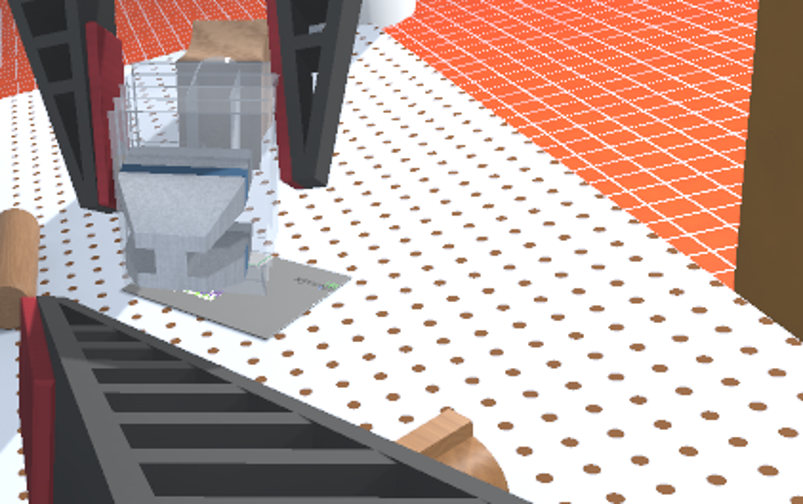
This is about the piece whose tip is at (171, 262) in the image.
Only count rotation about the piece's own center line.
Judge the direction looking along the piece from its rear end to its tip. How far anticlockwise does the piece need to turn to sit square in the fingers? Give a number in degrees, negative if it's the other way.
-11

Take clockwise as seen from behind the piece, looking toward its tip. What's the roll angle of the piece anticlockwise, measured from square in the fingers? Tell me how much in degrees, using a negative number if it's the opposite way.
11

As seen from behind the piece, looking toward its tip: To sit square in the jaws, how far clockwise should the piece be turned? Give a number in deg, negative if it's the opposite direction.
11
